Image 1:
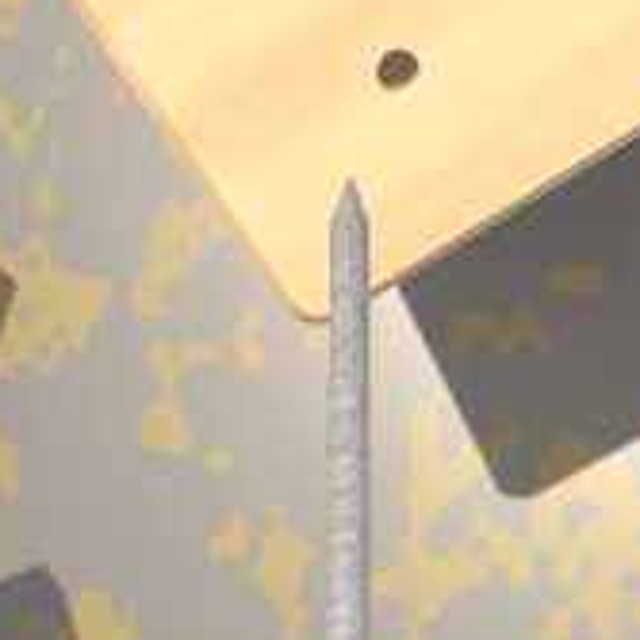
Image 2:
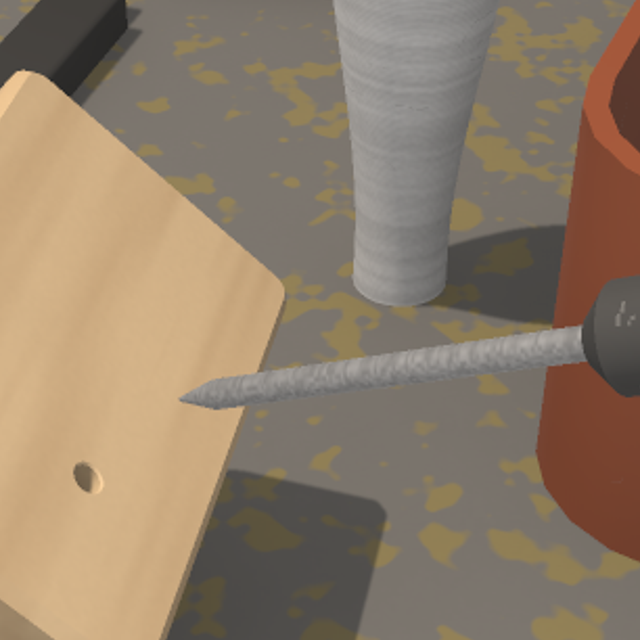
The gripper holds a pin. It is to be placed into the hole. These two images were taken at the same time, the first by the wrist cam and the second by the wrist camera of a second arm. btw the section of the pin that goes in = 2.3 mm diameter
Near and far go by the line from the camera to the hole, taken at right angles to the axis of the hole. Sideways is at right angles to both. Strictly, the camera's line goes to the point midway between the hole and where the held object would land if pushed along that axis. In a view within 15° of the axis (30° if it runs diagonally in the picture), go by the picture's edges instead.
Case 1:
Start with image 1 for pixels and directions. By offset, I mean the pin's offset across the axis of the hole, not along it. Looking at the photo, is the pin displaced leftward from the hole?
Yes
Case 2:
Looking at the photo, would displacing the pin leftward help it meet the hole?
No
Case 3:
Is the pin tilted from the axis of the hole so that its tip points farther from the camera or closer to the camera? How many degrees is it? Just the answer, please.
23 deg closer
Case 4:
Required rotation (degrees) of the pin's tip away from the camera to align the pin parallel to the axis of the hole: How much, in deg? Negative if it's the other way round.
23
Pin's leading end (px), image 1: (349, 178)
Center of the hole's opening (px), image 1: (399, 73)
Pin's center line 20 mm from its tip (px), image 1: (348, 459)
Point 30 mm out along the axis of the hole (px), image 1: (412, 285)
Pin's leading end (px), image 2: (180, 399)
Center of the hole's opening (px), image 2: (88, 477)
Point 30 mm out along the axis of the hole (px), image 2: (329, 290)
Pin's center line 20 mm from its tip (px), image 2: (399, 368)
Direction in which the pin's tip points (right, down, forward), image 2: [-0.75, 0.09, 0.65]
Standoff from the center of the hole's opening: 15.5 mm
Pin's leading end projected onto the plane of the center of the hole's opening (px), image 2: (64, 490)
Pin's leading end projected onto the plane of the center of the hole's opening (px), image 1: (348, 78)
